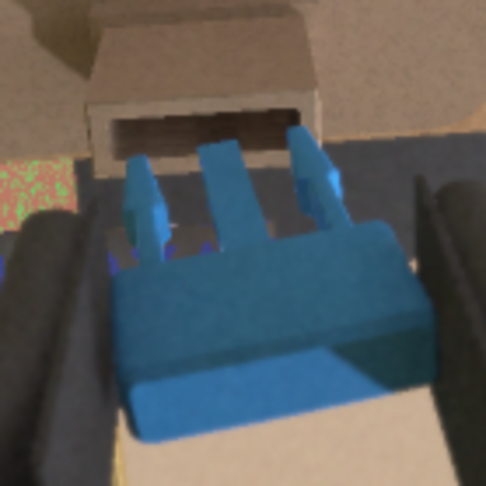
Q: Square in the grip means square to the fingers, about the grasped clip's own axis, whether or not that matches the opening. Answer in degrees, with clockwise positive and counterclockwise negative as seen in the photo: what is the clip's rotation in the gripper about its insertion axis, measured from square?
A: -4.1°
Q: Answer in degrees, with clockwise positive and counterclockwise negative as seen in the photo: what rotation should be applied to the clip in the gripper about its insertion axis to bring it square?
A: +4.1°
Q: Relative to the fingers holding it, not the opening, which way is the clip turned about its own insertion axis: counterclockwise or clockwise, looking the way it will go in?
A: Counterclockwise
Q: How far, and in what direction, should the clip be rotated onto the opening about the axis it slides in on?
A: 4.1 degrees clockwise
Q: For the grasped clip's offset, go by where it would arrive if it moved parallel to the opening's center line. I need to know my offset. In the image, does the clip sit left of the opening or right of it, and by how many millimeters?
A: Right of it, 1.9 mm
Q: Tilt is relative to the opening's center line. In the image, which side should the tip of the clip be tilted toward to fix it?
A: Right
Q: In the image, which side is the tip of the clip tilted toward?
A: Left
